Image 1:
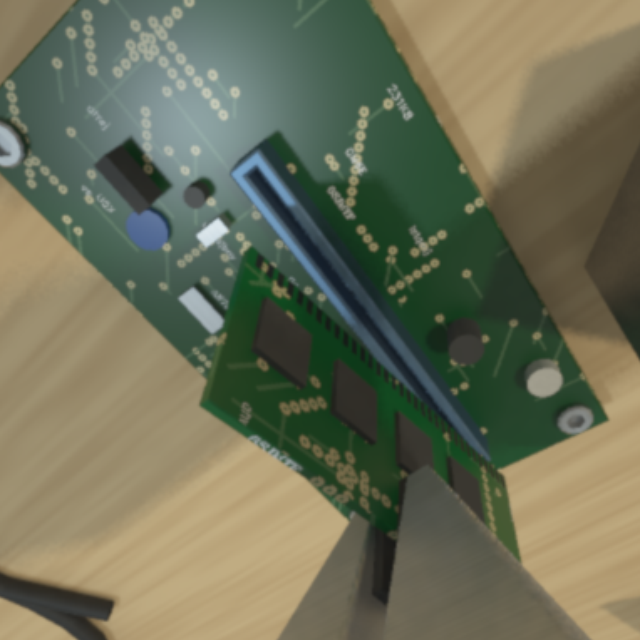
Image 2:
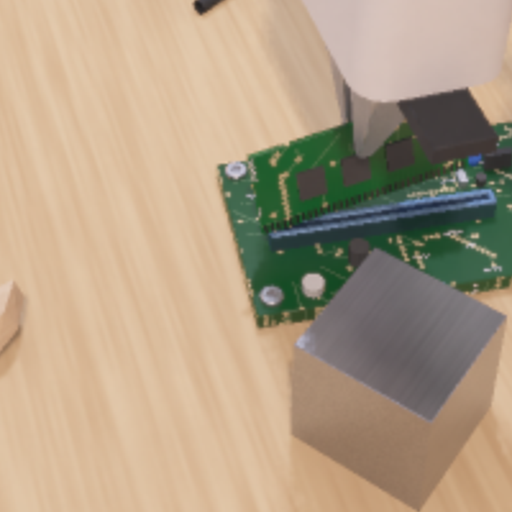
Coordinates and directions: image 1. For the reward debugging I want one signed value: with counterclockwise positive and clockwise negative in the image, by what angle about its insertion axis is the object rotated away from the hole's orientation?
6°

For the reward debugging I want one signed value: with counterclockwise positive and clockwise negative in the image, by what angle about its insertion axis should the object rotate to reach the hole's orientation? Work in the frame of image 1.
-6°

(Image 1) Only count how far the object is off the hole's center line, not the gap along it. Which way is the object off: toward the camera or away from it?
Away from the camera, 4.7 mm.

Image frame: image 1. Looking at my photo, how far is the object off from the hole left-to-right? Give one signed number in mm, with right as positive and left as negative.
+3.2 mm

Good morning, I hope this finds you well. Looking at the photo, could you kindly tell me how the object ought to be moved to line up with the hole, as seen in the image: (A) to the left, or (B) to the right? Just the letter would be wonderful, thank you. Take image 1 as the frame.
A

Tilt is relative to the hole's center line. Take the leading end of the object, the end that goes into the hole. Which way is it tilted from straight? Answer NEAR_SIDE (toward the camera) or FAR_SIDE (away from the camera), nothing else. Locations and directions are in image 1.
NEAR_SIDE

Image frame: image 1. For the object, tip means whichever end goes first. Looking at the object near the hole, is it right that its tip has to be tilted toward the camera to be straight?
No

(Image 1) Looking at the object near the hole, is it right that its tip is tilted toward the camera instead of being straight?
Yes

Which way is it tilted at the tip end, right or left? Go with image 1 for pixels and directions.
left

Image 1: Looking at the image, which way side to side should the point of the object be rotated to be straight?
Right
